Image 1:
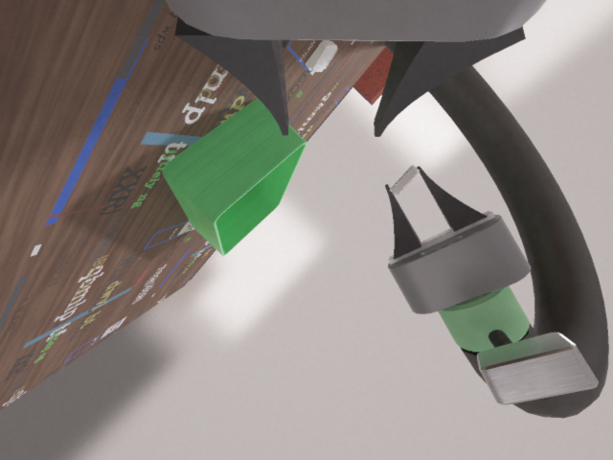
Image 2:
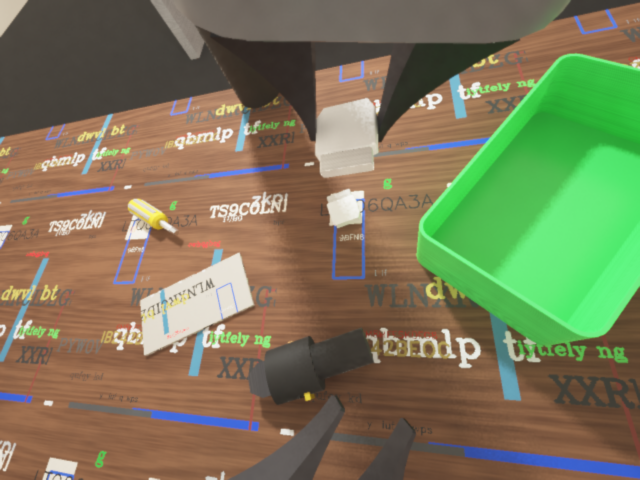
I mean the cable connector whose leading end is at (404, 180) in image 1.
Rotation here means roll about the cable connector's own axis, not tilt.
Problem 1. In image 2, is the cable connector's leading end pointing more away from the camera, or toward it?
toward
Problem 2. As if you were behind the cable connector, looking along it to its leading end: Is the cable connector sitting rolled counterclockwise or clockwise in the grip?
clockwise
